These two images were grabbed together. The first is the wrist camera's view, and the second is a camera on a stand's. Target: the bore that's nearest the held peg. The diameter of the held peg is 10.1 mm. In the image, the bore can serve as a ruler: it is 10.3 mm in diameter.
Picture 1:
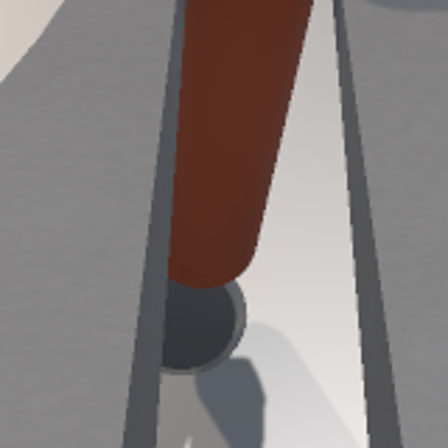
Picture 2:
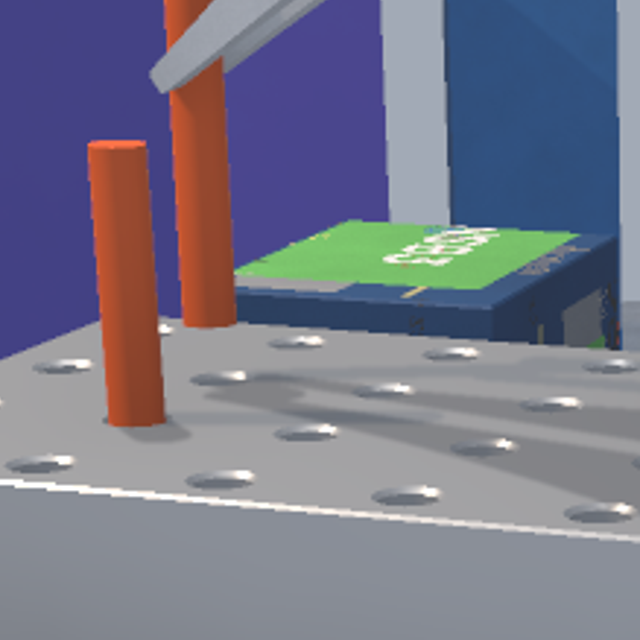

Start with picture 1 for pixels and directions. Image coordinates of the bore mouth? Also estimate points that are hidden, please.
(181, 313)

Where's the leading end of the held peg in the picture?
(201, 237)

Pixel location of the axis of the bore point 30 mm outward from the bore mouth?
(192, 162)

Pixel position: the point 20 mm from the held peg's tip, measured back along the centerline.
(222, 126)

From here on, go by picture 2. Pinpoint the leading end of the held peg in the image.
(210, 324)

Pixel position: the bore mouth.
(221, 379)

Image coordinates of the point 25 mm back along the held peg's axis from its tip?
(202, 191)

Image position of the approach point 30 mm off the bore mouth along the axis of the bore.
(212, 222)

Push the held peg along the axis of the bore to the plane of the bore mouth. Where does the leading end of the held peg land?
(213, 376)

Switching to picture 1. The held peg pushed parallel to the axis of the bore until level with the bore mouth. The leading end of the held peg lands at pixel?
(197, 285)

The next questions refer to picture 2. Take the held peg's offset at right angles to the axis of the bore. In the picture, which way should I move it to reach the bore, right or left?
right

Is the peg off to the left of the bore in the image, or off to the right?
It's off to the left.

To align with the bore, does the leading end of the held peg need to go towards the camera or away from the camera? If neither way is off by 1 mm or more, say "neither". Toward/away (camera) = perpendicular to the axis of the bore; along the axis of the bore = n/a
Towards

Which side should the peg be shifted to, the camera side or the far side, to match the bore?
The camera side, 2.8 mm.

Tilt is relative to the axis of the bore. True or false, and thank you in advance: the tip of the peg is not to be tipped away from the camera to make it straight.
False

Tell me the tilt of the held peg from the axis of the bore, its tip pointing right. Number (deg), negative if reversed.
-1
